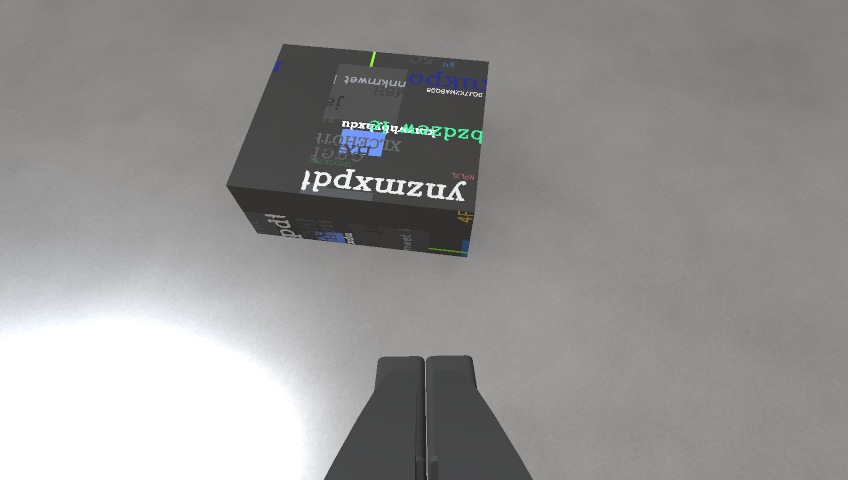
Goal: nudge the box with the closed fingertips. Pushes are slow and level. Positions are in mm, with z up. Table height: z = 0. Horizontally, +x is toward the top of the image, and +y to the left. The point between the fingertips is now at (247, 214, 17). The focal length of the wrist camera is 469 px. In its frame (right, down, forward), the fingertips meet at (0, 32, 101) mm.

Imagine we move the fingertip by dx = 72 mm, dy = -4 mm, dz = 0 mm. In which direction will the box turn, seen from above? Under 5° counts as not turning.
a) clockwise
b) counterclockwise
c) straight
b

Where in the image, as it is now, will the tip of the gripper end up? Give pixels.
(438, 130)

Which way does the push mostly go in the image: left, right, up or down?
up

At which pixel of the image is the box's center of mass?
(372, 147)
